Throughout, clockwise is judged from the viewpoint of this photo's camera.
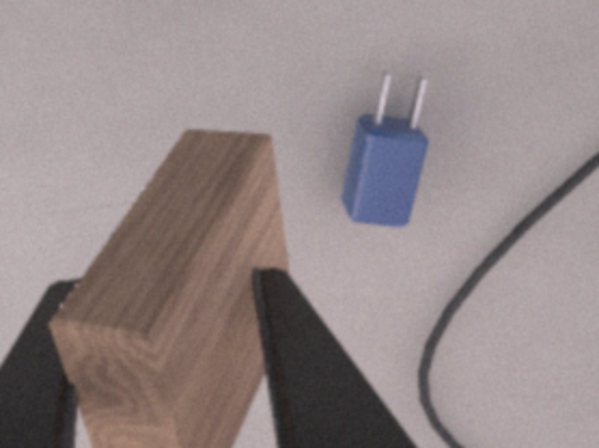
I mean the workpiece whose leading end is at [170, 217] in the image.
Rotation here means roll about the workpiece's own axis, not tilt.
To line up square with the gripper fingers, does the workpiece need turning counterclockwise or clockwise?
counterclockwise
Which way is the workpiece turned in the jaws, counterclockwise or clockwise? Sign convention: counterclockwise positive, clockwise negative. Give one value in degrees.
-25
